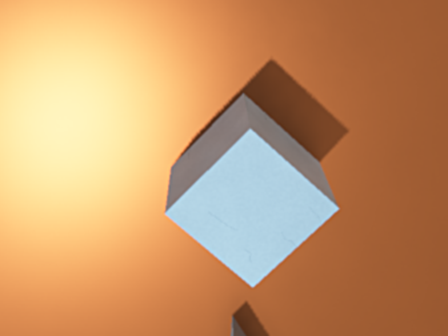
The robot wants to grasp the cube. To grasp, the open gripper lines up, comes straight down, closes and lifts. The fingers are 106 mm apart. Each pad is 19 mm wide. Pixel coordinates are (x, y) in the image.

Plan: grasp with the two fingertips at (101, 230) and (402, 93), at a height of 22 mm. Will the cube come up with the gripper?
Yes.
